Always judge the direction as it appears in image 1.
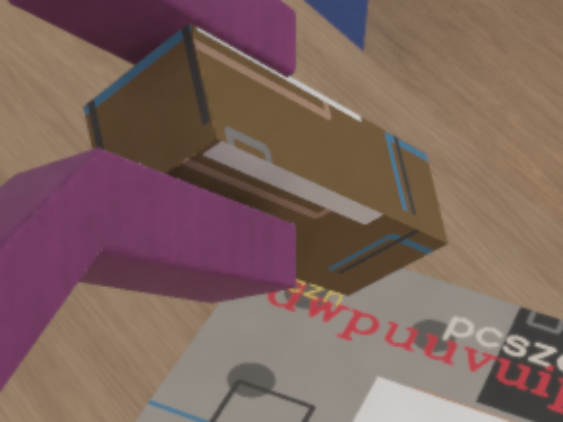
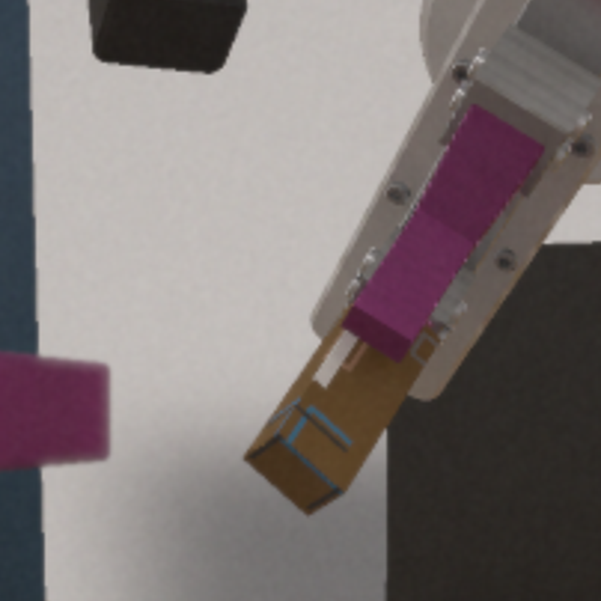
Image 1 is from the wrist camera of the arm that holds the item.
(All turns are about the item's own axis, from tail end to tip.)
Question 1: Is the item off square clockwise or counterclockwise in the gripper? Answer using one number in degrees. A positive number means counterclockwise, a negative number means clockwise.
+16
